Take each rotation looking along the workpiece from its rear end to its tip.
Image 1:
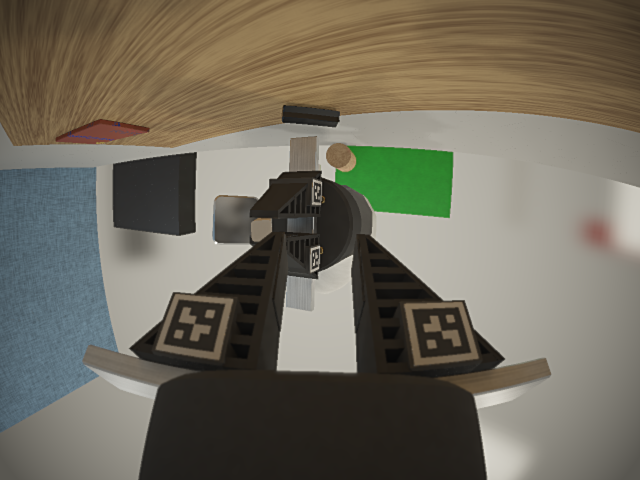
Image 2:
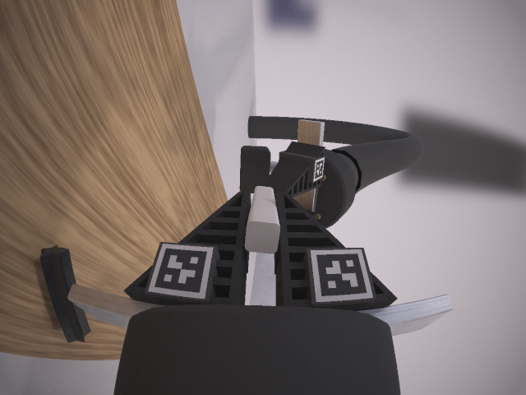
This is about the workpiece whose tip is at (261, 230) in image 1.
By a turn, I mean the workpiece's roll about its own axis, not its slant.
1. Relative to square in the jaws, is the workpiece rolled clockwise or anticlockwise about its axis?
clockwise
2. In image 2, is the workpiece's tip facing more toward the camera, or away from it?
away
